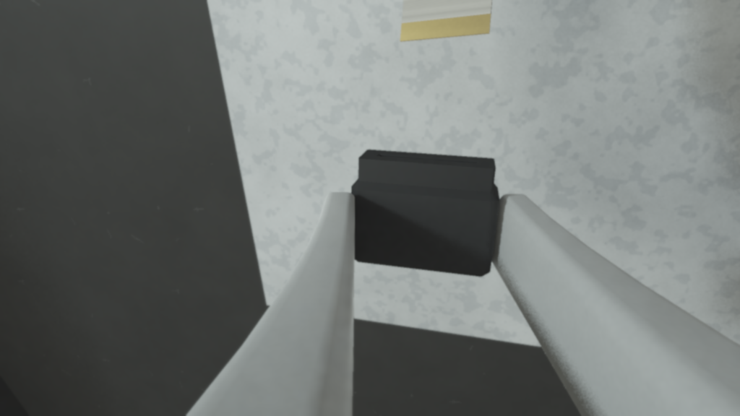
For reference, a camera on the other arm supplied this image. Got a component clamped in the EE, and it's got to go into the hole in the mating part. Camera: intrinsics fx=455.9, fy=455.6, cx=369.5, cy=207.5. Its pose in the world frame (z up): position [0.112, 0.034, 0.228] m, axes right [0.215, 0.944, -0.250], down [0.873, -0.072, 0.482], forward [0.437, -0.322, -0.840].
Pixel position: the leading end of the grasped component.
(442, 37)

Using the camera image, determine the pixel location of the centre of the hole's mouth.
(427, 158)

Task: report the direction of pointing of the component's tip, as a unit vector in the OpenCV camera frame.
[-0.08, 1.00, 0.00]

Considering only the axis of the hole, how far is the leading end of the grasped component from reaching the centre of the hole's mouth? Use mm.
25 mm

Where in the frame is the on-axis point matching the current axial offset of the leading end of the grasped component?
(435, 36)

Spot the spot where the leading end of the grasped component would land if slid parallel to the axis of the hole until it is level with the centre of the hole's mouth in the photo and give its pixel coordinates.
(434, 149)

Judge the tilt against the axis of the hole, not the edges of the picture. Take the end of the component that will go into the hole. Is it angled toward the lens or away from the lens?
Toward the lens

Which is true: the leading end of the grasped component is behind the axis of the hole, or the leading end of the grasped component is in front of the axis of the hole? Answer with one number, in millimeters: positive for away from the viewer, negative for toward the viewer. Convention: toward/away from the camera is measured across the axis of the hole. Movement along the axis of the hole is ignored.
9

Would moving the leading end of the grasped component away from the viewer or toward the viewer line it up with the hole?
toward

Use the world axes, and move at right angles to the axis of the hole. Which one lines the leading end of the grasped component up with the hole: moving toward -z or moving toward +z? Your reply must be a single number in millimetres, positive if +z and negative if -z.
9

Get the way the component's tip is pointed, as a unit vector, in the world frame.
[0.85, -0.15, 0.50]

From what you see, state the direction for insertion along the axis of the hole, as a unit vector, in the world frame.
[0.97, -0.20, 0.17]

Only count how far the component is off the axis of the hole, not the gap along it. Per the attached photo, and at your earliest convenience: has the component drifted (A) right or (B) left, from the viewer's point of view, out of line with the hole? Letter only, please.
A

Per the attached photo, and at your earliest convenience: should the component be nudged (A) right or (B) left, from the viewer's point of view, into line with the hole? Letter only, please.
B

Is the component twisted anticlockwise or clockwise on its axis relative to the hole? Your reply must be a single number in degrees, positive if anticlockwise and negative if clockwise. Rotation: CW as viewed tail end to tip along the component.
-14
